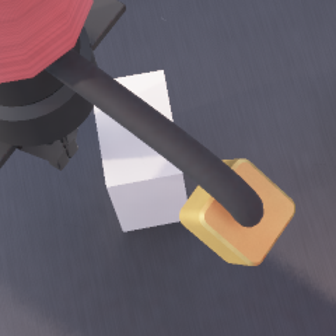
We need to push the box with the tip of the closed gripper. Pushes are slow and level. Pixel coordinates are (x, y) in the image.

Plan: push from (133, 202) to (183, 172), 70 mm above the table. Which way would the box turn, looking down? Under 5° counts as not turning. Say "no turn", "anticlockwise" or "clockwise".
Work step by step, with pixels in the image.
In the image, it goes mostly right.
The center of mass is at (142, 154). Projected to the push's height, it's at (136, 130).
The push's line passes below the center of mass.
Pushing right, below the center of mass, turns it counterclockwise.
Answer: anticlockwise
